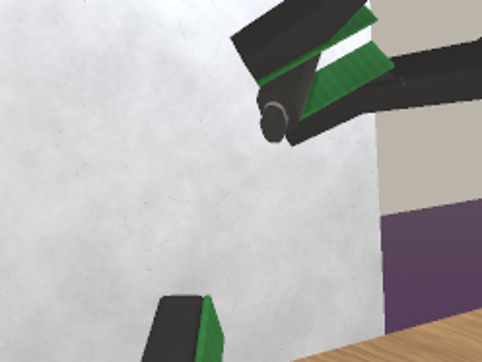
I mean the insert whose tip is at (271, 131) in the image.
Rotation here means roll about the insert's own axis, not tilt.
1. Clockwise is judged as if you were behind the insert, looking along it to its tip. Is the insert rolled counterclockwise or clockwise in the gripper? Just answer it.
Counterclockwise
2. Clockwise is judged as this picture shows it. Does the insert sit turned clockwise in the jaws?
Yes
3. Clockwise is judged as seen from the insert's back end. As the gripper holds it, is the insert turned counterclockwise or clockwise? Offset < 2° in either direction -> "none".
Counterclockwise
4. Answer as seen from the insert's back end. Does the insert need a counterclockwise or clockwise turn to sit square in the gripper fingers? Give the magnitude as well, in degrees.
8° clockwise
